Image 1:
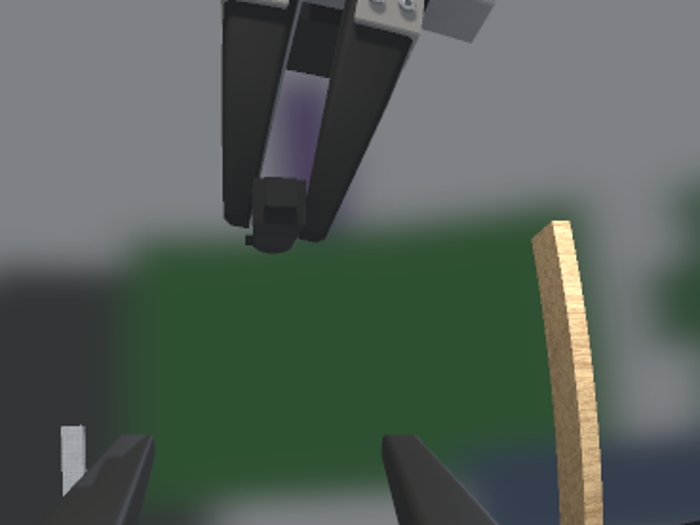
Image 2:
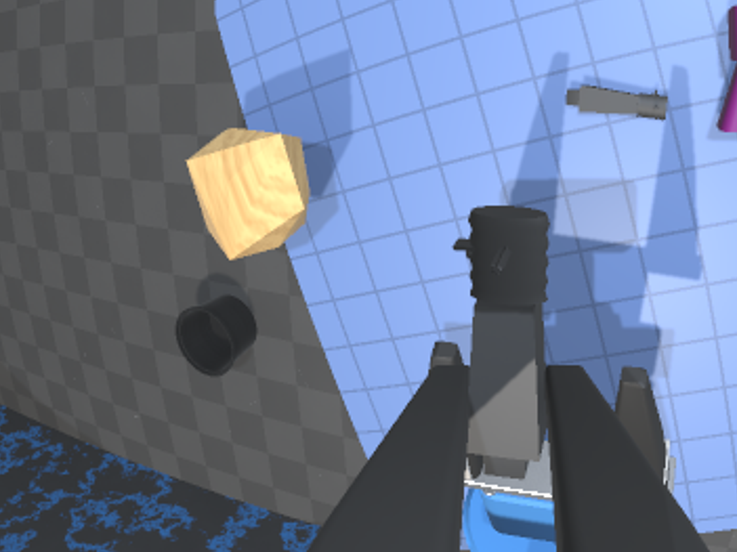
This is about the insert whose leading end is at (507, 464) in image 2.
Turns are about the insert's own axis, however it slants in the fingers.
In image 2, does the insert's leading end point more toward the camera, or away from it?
away
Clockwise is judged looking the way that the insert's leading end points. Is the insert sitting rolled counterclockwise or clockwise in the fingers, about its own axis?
clockwise
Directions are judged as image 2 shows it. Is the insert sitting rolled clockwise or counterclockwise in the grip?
clockwise
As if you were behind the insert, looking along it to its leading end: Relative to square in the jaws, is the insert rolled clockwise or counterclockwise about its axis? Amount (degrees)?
clockwise, 11°
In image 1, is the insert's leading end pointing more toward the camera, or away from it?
toward
